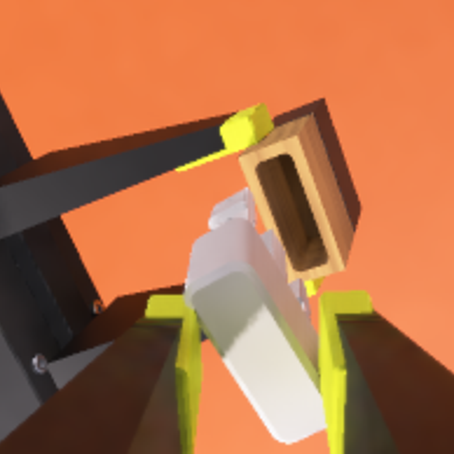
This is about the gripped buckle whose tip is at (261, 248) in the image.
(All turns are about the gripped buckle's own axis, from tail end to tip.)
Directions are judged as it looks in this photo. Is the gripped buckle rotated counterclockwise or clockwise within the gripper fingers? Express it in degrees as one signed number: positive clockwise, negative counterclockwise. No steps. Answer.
-28
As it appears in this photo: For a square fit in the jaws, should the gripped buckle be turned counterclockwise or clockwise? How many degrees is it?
Clockwise, 28 degrees
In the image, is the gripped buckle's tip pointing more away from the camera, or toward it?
Away
